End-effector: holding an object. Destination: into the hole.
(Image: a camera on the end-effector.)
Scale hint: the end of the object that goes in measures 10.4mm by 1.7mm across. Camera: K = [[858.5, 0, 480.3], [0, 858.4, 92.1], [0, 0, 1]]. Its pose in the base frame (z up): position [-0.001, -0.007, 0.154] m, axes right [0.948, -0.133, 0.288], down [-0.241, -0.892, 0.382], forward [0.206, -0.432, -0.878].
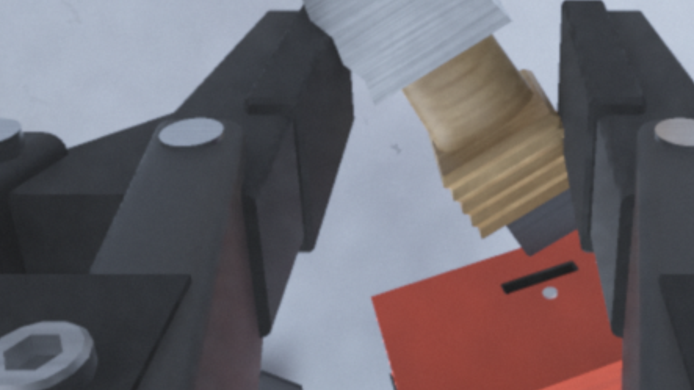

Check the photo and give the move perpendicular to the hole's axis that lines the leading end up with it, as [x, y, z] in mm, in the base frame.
[-1.6, -0.1, -8.8]
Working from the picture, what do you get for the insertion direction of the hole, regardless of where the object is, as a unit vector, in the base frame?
[0.03, -1.00, 0.00]
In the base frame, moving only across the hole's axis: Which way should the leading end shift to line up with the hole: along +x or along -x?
-x
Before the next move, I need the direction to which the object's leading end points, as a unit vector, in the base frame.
[0.38, -0.92, 0.01]
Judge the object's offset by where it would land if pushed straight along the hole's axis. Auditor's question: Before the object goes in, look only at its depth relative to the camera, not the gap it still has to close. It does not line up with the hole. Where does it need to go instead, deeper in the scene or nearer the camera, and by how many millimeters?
Deeper in the scene, 8.0 mm
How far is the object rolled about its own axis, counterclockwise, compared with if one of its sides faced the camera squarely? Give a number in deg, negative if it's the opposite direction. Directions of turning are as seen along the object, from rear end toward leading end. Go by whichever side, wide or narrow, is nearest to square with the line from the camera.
-5
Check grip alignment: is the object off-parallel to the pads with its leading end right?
Yes
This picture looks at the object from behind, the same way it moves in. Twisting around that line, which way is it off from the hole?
Clockwise.
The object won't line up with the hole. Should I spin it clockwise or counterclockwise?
Spin it 6° counterclockwise.
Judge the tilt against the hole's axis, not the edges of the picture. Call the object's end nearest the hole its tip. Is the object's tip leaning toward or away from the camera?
It's leaning away from the camera.
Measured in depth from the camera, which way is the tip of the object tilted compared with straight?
Away from the camera
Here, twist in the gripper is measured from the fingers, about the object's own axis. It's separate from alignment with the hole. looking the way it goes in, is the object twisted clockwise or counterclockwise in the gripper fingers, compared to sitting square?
counterclockwise
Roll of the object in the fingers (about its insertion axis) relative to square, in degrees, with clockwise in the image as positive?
-13°
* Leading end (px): (561, 233)
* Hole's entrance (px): (539, 277)
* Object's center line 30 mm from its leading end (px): (442, 56)
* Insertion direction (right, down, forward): [0.17, 0.88, 0.44]
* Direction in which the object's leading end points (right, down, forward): [0.49, 0.74, 0.47]
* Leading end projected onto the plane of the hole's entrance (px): (573, 310)
